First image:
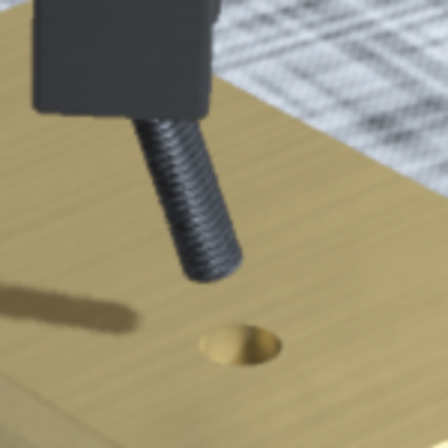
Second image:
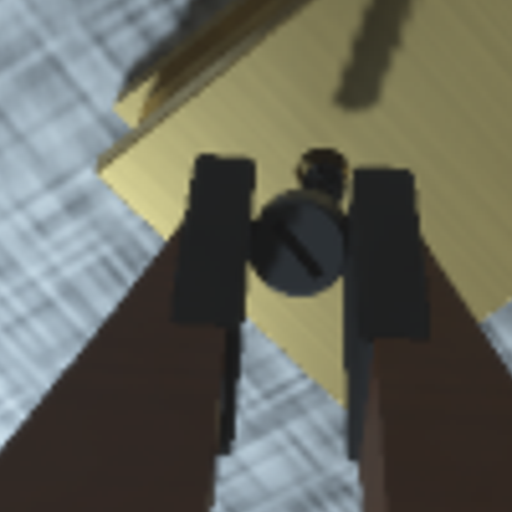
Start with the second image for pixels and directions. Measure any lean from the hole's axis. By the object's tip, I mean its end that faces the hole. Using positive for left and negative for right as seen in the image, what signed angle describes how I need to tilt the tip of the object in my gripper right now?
5°
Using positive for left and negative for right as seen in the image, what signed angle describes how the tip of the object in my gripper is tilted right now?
-5°
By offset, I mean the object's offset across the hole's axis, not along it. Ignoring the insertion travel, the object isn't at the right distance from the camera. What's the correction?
Move it farther from the camera.
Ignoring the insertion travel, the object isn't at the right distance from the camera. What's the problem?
It's too close to the camera.
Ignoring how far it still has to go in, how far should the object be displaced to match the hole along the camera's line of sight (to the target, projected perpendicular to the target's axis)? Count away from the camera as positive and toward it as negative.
+2.3 mm
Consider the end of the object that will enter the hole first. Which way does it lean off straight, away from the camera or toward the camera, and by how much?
Away from the camera, 17°
